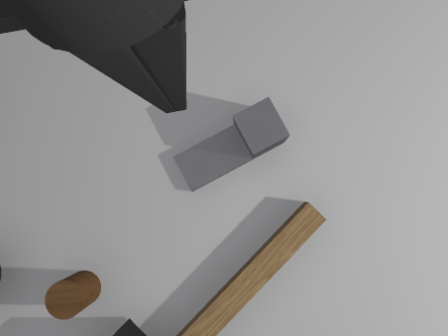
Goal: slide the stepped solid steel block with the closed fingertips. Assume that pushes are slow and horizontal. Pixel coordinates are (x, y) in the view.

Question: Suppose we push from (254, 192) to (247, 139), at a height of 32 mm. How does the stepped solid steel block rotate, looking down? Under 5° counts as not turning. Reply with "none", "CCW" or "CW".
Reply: CCW
